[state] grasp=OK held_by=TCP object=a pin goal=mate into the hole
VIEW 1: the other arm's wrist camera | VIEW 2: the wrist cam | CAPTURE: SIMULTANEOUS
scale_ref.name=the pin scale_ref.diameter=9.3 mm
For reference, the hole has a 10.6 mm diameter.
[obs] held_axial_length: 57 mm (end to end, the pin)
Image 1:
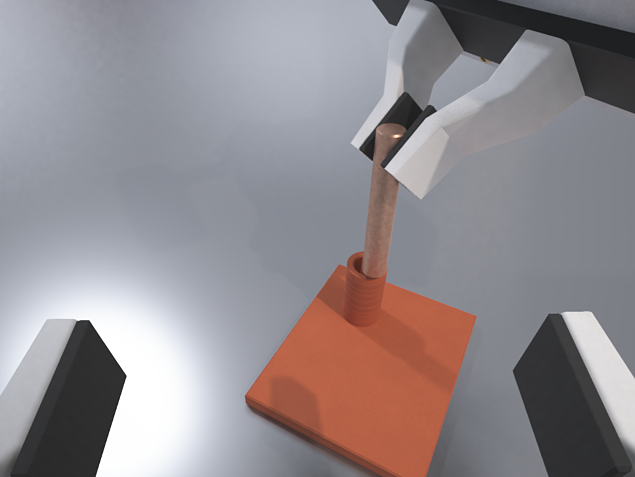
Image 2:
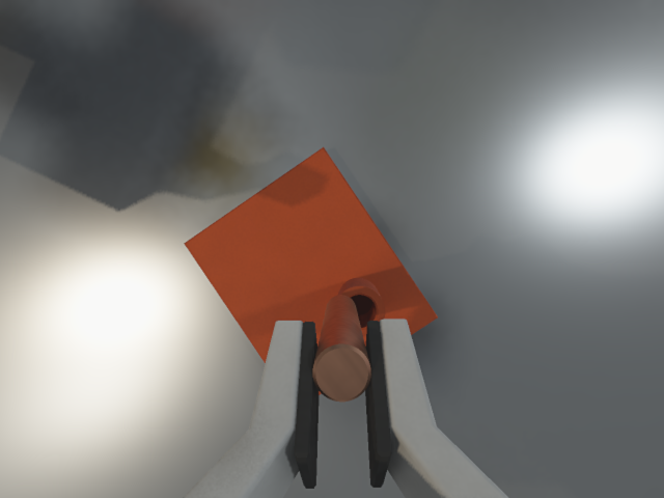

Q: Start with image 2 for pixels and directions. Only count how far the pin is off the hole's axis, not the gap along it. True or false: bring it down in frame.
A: True
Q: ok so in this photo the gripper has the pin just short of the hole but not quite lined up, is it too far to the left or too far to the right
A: too far to the left
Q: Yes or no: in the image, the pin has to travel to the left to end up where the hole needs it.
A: No
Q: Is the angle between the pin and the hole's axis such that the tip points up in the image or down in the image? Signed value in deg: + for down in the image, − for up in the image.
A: 0
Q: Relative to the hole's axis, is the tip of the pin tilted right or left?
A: left
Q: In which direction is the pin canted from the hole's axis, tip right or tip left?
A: left
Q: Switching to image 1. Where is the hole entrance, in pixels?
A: [367, 264]
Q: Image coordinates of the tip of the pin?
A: [374, 270]
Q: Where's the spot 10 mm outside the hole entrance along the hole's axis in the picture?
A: [370, 245]
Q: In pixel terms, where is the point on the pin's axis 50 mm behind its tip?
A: [389, 150]
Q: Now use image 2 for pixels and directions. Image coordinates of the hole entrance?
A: [359, 311]
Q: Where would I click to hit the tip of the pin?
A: [341, 309]
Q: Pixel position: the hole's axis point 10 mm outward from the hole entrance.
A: [360, 318]
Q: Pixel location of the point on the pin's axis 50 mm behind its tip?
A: [341, 359]
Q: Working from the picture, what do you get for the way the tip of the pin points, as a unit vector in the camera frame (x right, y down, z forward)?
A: [0.00, -0.03, 1.00]
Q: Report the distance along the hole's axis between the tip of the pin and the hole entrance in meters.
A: 0.003 m
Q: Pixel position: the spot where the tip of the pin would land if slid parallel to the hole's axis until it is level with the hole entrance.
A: [341, 308]
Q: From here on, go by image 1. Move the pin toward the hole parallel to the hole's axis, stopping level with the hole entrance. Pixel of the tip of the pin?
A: [373, 275]
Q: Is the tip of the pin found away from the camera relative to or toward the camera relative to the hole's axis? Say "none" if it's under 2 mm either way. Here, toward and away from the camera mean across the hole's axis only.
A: toward
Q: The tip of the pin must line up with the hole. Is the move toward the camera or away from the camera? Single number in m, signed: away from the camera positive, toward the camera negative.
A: +0.005
